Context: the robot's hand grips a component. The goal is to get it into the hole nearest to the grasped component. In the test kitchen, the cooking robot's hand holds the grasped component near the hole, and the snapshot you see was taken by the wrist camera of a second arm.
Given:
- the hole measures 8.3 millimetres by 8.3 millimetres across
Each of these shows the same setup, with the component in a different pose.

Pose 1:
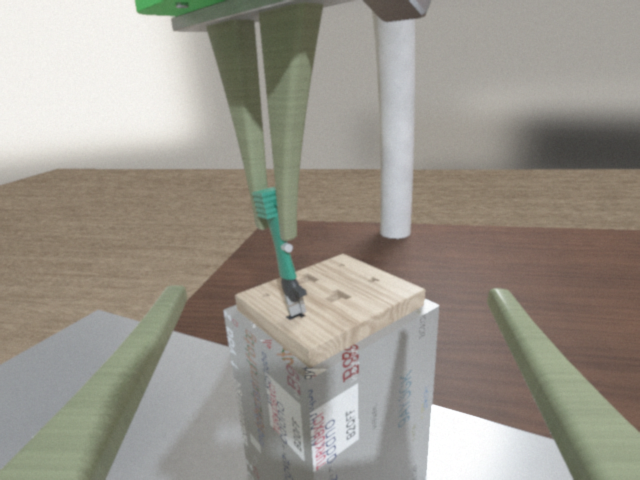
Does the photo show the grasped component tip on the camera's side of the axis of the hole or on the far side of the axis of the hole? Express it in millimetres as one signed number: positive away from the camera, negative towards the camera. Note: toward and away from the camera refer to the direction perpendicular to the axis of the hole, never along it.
+1.3
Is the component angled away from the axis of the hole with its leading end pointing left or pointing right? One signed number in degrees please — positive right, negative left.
+8
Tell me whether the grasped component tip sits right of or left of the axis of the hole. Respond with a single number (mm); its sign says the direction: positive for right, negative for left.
+1.2
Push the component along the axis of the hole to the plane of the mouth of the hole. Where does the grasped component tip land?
[296, 313]
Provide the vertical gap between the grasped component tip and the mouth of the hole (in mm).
0.7 mm

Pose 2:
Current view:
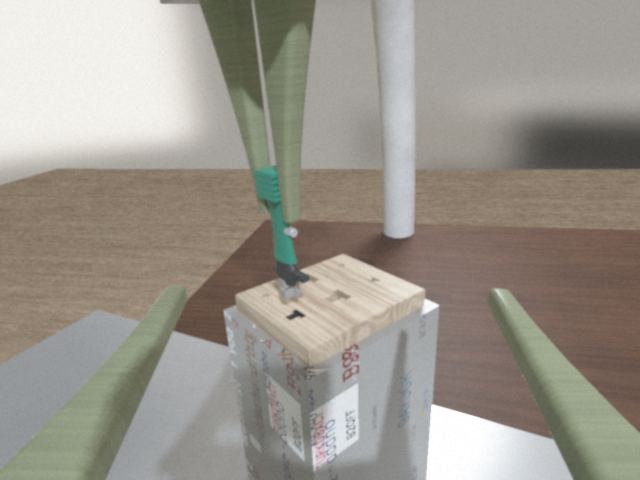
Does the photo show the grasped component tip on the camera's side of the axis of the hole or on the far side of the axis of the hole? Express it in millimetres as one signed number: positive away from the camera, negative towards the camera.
+0.6
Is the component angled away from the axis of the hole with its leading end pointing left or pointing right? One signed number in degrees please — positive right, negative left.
+2
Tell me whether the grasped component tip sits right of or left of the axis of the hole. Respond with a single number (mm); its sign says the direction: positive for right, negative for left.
-1.4
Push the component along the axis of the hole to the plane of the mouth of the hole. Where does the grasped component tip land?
[291, 315]
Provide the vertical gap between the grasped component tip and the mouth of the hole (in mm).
10.8 mm

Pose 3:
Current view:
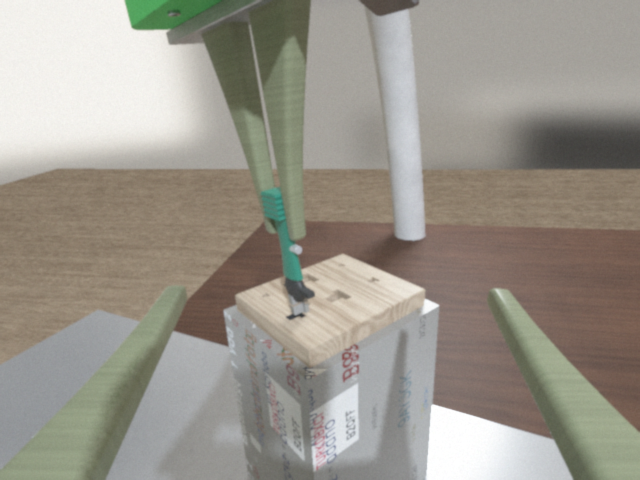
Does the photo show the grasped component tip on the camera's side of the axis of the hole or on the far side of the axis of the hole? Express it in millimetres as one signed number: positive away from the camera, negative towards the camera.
+2.4
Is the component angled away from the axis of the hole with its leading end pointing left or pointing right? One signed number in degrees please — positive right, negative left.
+5
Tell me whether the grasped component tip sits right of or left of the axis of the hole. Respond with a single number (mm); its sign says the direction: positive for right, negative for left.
+2.6
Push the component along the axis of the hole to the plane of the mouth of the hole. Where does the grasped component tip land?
[299, 312]
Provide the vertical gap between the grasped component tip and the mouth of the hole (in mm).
0.5 mm

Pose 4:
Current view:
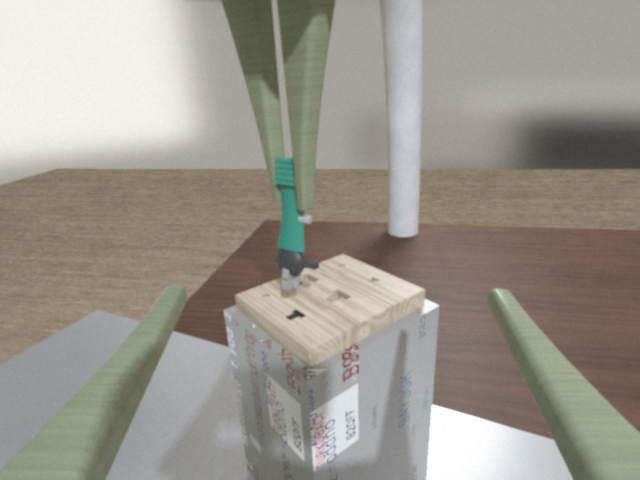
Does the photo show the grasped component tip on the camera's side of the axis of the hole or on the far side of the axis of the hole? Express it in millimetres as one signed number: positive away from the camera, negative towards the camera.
+3.6
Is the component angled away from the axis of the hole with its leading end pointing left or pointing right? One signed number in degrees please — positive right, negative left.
-7
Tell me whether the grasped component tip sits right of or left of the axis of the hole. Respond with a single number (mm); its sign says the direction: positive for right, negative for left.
-1.5
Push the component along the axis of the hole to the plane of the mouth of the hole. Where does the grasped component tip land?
[291, 312]
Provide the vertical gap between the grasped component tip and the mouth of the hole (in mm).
13.5 mm

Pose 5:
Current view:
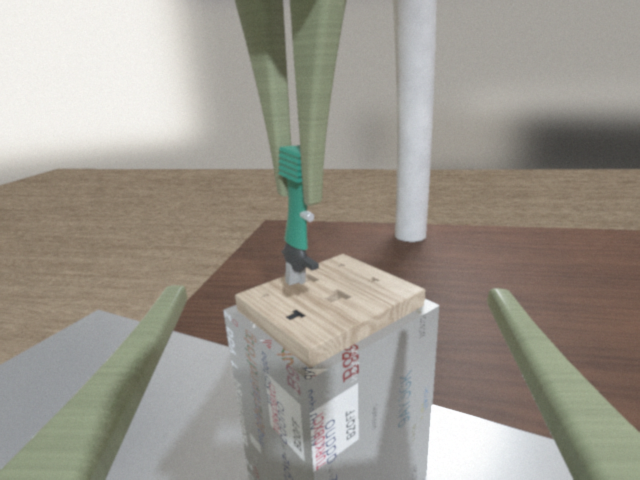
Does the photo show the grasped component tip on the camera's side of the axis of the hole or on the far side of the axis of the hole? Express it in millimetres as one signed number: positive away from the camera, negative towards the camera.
-3.2
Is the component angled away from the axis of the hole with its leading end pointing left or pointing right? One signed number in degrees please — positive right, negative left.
-6
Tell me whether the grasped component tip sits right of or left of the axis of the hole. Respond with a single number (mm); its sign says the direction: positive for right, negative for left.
+1.0
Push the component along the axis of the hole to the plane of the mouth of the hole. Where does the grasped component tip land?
[296, 318]
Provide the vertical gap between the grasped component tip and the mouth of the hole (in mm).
19.9 mm

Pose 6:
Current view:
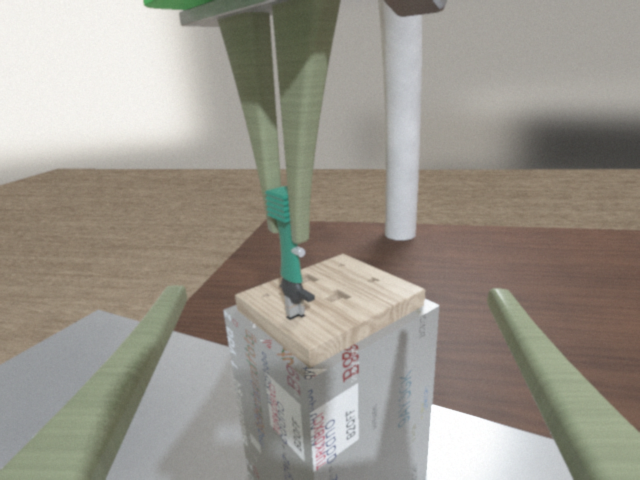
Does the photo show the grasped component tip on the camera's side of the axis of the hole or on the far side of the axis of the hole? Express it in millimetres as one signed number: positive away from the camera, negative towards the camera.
0.0
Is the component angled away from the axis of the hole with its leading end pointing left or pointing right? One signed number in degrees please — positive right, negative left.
0
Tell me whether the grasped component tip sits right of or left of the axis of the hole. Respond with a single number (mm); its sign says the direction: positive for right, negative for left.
0.0
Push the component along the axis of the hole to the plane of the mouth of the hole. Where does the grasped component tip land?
[294, 315]
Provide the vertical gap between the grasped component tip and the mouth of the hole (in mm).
1.2 mm

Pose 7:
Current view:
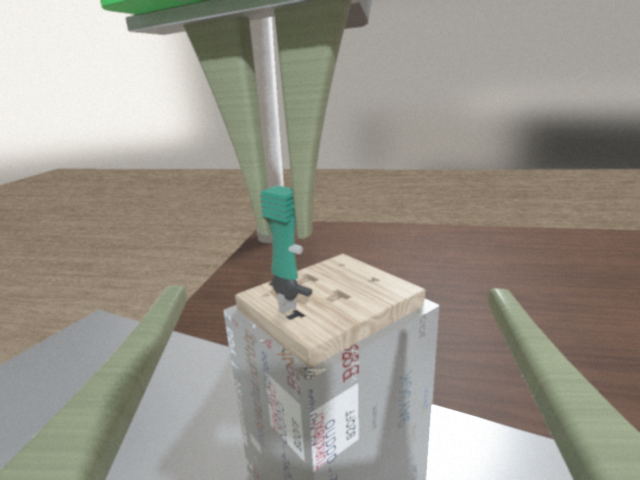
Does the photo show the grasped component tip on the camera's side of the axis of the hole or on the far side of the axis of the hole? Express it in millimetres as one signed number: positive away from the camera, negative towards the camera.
+5.4
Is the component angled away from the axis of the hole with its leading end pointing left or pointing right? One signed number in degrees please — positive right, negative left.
-2
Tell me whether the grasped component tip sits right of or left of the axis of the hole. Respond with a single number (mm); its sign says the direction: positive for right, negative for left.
-3.7
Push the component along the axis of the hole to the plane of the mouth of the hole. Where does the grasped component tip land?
[286, 310]
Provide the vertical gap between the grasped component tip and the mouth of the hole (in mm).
0.8 mm

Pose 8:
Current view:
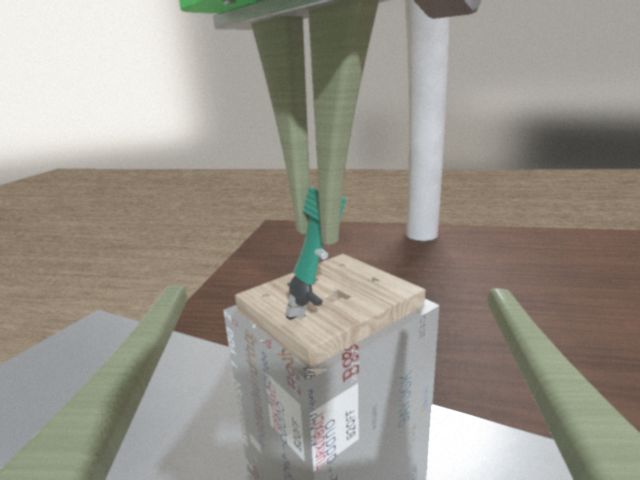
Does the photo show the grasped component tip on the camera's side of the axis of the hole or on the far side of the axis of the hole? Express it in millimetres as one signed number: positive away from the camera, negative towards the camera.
-2.2
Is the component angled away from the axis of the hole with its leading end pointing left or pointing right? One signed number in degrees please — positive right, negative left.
-19
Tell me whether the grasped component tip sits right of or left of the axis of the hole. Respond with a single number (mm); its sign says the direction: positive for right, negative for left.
-0.6
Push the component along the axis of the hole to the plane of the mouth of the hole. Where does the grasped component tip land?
[293, 318]
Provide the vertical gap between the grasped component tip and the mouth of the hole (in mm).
1.8 mm
